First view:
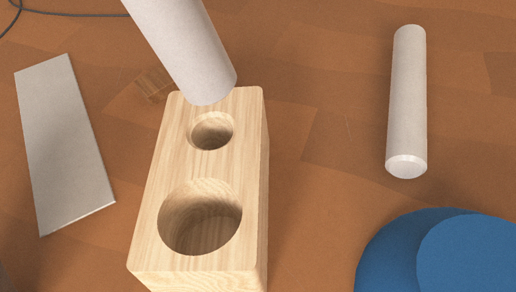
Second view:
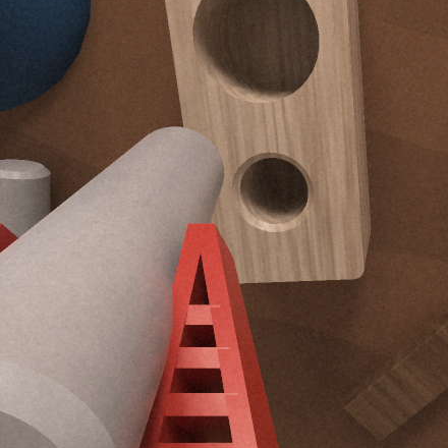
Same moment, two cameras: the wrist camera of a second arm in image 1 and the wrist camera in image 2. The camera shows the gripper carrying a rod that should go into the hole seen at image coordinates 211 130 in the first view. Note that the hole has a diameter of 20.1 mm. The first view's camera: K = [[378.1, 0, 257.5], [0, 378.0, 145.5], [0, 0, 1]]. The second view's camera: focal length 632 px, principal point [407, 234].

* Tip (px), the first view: [212, 88]
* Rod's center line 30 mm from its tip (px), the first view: [171, 15]
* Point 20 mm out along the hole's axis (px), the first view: [201, 99]
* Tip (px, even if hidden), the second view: [179, 169]
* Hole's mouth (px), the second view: [272, 193]
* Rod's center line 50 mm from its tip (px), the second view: [134, 235]
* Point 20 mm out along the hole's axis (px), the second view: [257, 211]
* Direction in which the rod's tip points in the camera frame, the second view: [-0.20, -0.29, 0.93]
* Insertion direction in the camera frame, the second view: [0.00, -0.31, 0.95]
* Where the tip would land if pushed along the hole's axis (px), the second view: [228, 139]
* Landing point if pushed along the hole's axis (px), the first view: [231, 157]

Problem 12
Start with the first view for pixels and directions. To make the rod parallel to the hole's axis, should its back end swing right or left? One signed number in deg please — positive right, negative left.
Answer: 11

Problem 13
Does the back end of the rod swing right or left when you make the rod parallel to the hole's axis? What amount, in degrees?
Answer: Right, 11 degrees

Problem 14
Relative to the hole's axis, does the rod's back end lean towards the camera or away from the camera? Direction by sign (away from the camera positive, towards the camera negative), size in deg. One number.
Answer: 4

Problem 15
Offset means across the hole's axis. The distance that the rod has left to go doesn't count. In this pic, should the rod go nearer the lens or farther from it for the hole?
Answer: Farther

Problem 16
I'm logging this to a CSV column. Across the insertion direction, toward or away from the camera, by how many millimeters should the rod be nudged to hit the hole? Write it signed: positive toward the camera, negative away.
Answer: -19

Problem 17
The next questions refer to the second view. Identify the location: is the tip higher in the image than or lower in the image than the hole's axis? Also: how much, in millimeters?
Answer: Higher, 16 mm
